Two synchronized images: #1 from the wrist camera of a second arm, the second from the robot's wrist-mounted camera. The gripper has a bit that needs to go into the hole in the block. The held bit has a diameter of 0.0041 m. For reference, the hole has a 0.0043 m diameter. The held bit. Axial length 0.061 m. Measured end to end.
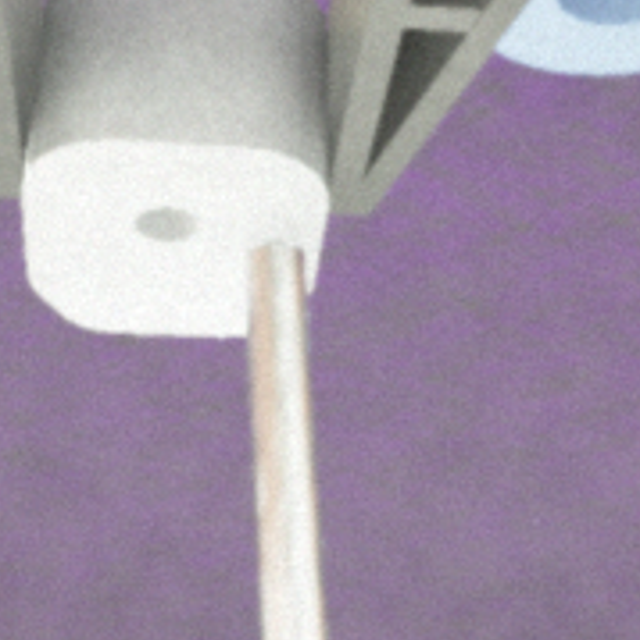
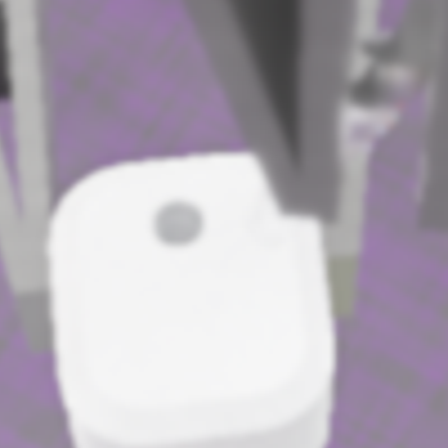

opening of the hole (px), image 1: (167, 225)
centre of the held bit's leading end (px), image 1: (272, 246)
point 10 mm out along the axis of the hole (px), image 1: (159, 363)
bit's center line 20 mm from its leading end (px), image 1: (290, 563)
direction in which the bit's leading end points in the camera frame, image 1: [-0.07, -0.94, 0.34]
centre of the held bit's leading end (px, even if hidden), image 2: (271, 221)
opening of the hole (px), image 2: (177, 223)
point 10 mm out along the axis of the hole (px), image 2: (172, 163)
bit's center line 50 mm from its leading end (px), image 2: (382, 76)
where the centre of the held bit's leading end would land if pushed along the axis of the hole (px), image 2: (271, 225)
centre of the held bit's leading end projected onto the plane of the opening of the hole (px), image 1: (272, 238)

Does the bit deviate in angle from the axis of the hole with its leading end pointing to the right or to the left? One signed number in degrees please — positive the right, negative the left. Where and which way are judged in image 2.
-6.0

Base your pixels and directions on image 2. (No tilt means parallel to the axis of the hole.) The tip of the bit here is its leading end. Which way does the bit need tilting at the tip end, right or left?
Right

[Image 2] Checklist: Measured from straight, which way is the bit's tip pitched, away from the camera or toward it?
The tip is pitched 16.6° away from the camera.
